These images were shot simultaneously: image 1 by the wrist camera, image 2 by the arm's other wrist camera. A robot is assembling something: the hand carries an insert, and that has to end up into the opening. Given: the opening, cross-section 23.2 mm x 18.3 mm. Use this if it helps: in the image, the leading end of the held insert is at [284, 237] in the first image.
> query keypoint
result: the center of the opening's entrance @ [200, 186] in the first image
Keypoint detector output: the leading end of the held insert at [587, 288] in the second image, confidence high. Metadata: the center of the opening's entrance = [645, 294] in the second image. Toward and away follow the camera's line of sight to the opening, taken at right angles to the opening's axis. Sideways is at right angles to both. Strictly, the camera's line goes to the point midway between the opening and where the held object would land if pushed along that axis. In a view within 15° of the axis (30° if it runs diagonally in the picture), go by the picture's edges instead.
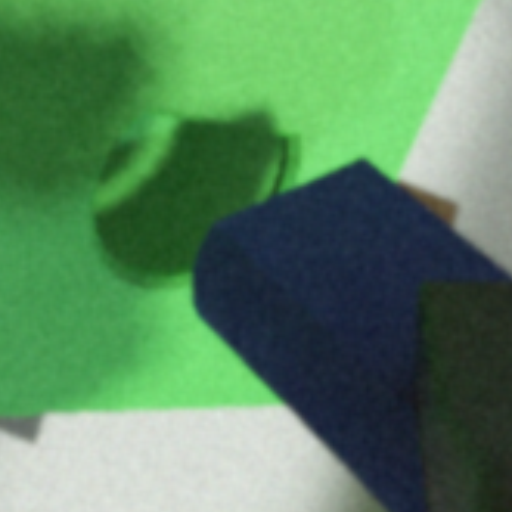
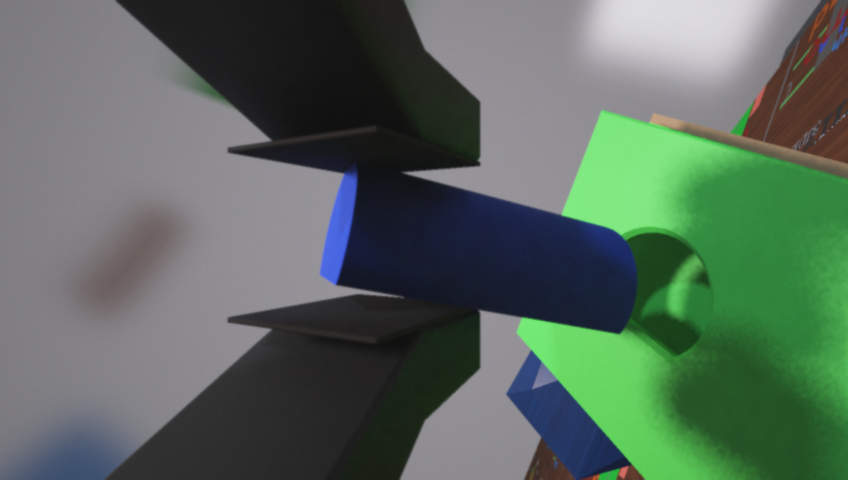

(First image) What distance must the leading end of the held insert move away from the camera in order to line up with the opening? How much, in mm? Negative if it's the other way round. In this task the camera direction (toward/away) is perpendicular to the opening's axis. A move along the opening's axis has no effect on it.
-2.3

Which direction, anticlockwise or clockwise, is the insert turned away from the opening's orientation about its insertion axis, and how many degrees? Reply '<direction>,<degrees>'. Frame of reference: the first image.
anticlockwise,25

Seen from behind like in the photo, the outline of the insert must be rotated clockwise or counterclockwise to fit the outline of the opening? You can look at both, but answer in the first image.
clockwise

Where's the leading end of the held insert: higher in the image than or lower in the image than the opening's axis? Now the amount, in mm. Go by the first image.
higher, 2.0 mm

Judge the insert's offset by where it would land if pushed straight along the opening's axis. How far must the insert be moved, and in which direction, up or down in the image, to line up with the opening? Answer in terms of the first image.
2.0 mm down

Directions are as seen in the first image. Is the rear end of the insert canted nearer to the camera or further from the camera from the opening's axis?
further

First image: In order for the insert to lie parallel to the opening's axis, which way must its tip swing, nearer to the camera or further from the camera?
further
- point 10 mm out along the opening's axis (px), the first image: [252, 235]
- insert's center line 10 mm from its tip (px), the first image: [351, 298]
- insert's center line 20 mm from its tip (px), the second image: [489, 267]
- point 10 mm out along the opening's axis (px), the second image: [605, 293]
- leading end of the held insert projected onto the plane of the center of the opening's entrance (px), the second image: [631, 289]
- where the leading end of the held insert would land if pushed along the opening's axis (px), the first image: [225, 183]
